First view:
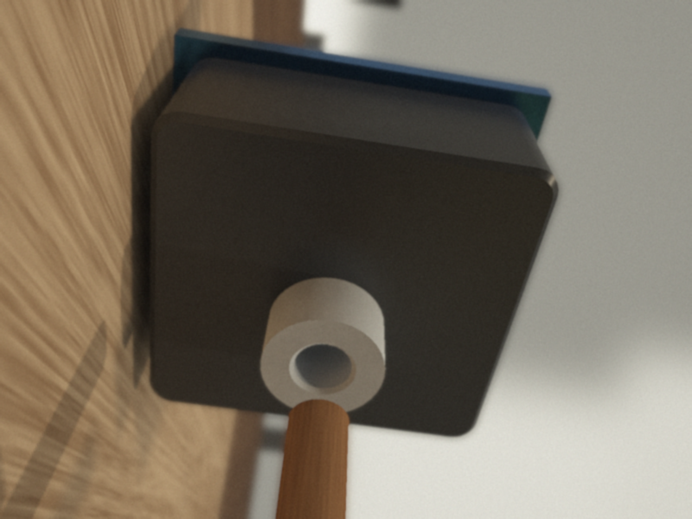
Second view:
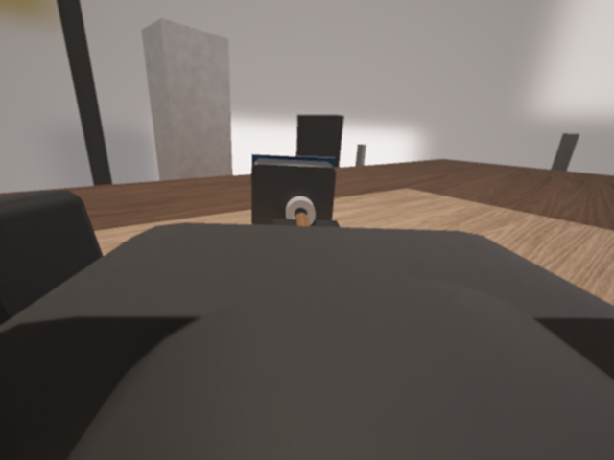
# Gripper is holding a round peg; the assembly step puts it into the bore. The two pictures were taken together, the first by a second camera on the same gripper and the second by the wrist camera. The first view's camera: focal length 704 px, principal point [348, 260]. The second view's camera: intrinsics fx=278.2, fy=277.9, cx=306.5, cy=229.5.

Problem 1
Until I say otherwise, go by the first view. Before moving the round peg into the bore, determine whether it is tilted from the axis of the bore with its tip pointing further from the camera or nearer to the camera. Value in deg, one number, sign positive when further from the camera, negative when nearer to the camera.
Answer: 0
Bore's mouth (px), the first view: [322, 369]
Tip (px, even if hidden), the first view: [318, 416]
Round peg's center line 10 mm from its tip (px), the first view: [313, 478]
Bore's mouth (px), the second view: [300, 214]
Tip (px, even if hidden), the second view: [301, 219]
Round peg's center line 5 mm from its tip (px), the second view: [301, 221]
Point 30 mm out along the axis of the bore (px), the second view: [303, 231]
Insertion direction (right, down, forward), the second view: [-0.07, -0.33, 0.94]
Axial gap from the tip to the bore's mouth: 9 mm
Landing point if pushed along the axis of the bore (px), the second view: [300, 214]
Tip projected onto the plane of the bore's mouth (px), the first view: [322, 369]
